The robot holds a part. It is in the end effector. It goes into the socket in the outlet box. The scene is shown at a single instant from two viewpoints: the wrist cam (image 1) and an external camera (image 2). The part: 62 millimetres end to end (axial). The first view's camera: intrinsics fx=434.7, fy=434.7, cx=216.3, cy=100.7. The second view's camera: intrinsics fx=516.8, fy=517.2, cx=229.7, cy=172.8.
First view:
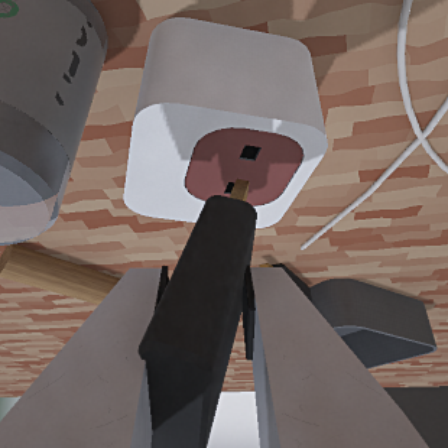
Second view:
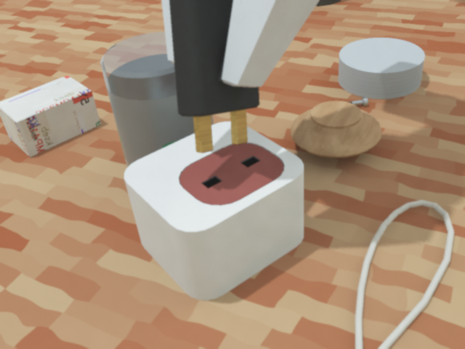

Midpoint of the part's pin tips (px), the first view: (239, 213)
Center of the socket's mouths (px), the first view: (241, 171)
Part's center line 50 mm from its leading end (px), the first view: (190, 356)
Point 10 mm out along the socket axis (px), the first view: (242, 197)
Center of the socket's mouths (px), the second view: (231, 171)
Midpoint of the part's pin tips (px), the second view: (222, 147)
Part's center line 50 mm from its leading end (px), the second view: (215, 27)
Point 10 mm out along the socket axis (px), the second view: (229, 153)
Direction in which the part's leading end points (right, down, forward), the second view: [0.06, 0.97, 0.22]
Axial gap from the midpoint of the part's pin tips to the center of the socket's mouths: 14 mm
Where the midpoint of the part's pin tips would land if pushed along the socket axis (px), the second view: (225, 174)
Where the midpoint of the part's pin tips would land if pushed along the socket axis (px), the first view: (238, 176)

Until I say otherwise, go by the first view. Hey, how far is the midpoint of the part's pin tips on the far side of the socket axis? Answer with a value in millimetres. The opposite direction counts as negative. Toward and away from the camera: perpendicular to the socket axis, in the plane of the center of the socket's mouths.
3

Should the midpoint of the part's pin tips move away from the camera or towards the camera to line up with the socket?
Towards

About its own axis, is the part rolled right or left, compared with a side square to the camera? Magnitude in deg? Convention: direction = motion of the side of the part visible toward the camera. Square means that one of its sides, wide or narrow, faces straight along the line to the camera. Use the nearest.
Left, 9°

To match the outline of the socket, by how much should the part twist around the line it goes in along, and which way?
Clockwise, 12°.

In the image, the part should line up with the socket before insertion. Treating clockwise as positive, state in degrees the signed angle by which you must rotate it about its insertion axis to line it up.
+12°

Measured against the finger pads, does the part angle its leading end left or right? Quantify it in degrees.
Right, 17°

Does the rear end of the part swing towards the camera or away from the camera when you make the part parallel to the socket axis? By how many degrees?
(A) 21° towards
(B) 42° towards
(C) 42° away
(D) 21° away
D

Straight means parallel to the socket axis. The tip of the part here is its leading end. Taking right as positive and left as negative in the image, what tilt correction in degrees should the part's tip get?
-13°

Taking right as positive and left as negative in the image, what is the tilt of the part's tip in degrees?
13°
